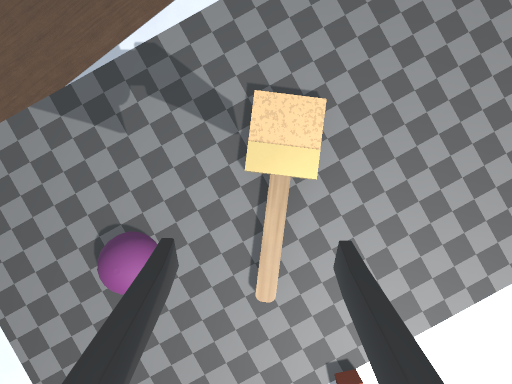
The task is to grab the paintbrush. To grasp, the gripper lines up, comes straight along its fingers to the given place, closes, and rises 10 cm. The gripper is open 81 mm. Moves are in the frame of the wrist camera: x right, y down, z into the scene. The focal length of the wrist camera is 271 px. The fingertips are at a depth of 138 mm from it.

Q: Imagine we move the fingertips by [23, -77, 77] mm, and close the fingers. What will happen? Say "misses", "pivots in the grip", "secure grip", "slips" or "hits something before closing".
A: misses

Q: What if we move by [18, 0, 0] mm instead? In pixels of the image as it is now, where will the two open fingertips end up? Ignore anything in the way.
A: [212, 253] and [371, 255]

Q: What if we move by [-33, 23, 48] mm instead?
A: [149, 271] and [267, 272]

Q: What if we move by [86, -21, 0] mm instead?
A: [345, 211] and [505, 213]

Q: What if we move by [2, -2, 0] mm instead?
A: [179, 249] and [339, 251]
